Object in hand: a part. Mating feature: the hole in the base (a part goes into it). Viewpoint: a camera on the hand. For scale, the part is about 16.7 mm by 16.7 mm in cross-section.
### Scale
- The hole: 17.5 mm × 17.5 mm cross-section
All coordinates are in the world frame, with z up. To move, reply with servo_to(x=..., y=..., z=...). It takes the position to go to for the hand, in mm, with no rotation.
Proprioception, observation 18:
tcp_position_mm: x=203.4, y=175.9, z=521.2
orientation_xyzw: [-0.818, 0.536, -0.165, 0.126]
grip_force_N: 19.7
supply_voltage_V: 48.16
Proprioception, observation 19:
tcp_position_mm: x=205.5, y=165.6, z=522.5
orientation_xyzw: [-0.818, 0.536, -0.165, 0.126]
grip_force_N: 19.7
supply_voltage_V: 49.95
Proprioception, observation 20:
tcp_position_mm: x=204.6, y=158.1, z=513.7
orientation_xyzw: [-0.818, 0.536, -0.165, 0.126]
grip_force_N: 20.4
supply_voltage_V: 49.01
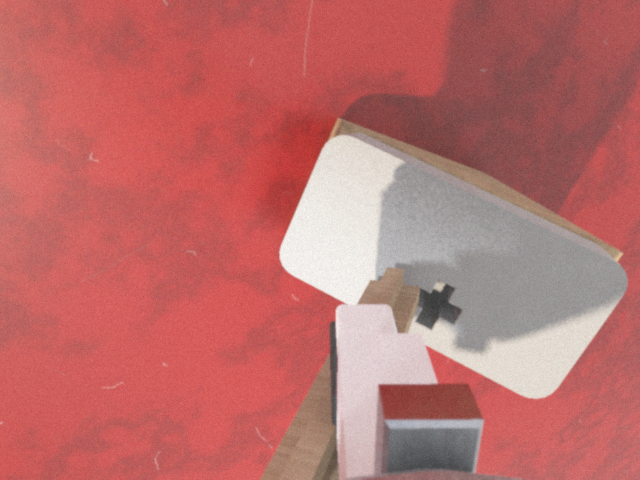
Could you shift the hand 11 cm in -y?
servo_to(x=204.6, y=48.1, z=513.7)

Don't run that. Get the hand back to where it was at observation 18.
servo_to(x=203.4, y=175.9, z=521.2)

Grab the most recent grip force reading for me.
20.4 N
